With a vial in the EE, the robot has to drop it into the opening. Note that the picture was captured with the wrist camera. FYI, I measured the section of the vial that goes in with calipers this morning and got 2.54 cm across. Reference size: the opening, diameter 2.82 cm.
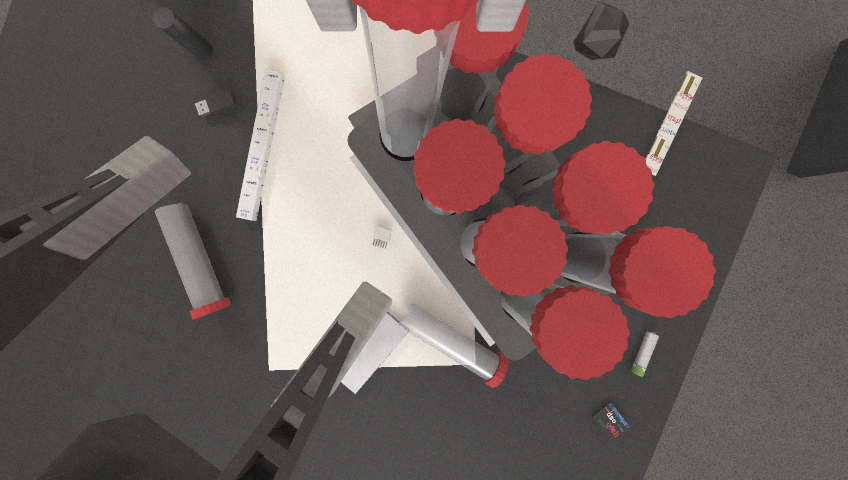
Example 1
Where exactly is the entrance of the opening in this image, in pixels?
(405, 134)
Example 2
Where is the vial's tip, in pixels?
(405, 133)
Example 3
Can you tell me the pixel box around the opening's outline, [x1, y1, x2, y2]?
[379, 108, 431, 161]
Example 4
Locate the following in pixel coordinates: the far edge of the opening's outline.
(400, 108)
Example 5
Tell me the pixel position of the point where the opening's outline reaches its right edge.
(431, 129)
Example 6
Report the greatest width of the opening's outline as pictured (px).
53 px
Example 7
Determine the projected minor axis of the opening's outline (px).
52 px
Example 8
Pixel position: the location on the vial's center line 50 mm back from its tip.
(407, 83)
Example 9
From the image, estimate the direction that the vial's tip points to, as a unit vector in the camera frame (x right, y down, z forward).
[-0.08, 0.02, 1.00]
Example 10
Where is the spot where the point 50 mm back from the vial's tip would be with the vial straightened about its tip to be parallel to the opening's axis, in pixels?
(396, 89)
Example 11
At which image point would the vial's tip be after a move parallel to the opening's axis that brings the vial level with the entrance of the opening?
(405, 134)
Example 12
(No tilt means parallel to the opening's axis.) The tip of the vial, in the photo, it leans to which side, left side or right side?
left
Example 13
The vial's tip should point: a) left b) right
b
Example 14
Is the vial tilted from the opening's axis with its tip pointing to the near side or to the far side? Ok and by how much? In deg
near side, 1.8°
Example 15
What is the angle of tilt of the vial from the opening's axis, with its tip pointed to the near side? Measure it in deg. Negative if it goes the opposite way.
1.8
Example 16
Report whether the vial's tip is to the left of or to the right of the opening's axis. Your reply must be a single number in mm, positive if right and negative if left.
-0.2
